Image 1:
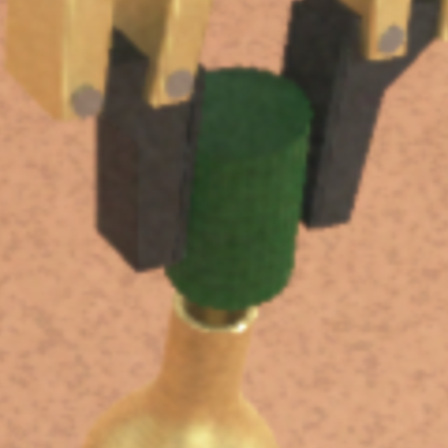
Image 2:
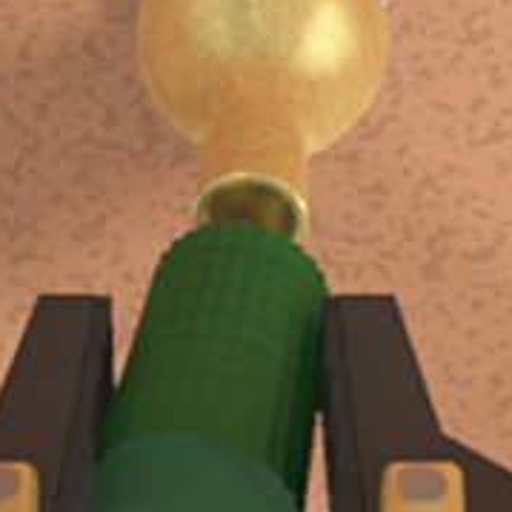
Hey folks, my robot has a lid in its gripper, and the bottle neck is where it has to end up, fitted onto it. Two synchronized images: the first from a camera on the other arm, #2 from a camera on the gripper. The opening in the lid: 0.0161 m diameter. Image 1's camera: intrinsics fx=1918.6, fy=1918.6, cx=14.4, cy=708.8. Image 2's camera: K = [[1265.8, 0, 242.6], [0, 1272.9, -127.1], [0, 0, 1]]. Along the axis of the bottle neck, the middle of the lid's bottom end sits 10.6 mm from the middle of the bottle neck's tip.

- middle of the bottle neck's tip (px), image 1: (215, 302)
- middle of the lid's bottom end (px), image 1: (228, 264)
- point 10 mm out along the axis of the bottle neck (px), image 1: (223, 257)
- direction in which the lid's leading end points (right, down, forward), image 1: [0.04, 0.56, 0.83]
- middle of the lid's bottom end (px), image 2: (241, 295)
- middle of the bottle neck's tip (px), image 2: (250, 222)
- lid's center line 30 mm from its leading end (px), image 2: (195, 502)
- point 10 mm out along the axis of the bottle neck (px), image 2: (246, 275)
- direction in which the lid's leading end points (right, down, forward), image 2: [0.15, -0.38, 0.91]
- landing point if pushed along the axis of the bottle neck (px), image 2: (245, 237)
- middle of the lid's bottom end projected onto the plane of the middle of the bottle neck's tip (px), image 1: (219, 312)
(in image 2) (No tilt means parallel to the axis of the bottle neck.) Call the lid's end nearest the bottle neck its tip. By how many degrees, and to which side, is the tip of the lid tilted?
6° to the right
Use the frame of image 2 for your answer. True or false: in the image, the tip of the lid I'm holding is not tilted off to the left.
True
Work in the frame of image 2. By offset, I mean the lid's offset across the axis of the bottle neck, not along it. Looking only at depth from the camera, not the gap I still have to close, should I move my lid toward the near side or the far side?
Toward the near side.
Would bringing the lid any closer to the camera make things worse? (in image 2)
No
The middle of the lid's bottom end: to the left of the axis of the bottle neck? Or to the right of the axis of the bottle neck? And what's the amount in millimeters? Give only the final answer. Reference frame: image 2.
0 mm
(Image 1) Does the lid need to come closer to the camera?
No.
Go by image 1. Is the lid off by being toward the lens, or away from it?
Toward the lens, 2 mm.
